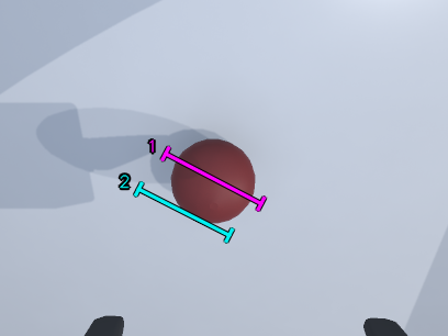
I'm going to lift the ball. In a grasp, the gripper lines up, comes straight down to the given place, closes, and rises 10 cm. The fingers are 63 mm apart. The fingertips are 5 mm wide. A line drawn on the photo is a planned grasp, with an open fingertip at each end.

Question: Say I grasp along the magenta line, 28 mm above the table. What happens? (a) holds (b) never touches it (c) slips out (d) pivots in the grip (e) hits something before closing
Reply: a
